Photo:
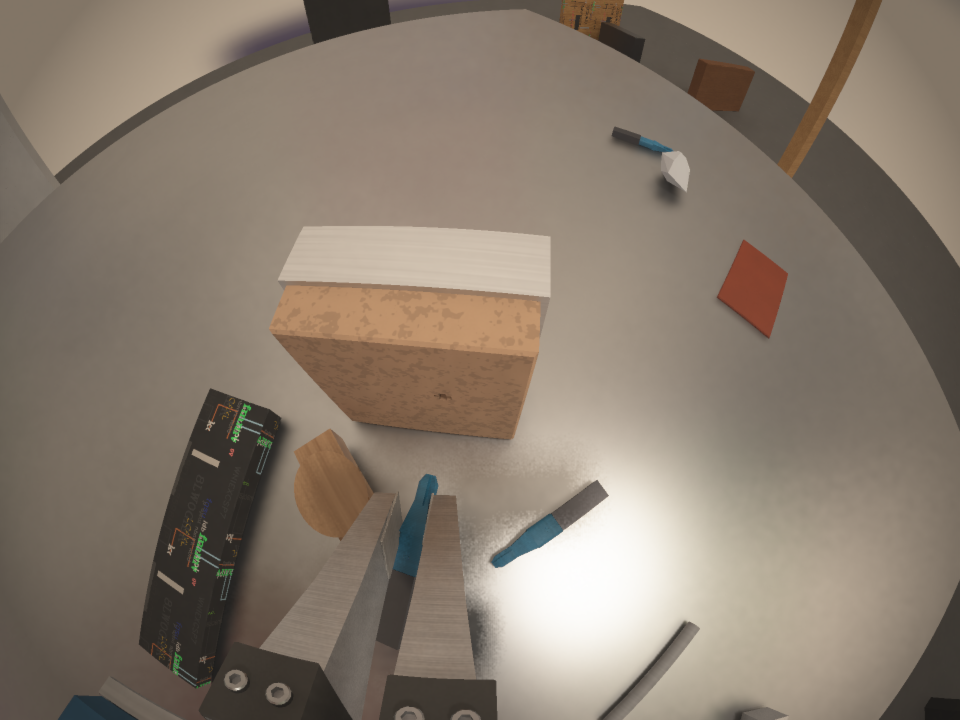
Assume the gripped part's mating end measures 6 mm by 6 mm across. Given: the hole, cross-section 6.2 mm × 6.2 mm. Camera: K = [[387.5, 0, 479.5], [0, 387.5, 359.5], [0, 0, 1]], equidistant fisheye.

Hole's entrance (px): (442,397)
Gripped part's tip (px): (430,474)
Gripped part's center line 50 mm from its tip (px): (396,618)
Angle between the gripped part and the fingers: 53.7 degrees
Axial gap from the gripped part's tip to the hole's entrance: 28 mm
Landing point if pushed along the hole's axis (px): (442,395)
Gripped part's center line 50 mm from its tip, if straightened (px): (411,625)
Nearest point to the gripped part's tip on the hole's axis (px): (431,475)
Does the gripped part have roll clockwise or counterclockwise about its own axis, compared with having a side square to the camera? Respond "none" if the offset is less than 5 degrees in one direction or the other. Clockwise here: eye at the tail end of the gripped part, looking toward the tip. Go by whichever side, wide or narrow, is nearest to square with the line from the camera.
Counterclockwise
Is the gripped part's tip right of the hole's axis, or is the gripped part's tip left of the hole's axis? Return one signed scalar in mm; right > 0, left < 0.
0
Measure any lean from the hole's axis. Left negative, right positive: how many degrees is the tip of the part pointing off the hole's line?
5.9°
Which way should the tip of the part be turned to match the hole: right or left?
Left
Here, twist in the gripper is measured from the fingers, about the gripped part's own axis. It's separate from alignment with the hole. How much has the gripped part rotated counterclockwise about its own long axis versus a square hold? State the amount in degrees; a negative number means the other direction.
19.7
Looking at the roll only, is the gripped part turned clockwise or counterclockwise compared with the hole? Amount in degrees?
Counterclockwise, 18.8 degrees
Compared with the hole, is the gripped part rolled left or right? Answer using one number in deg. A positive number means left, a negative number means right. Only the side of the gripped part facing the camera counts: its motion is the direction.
18.8
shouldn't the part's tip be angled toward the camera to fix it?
no
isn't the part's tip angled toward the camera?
yes
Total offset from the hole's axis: 2 mm
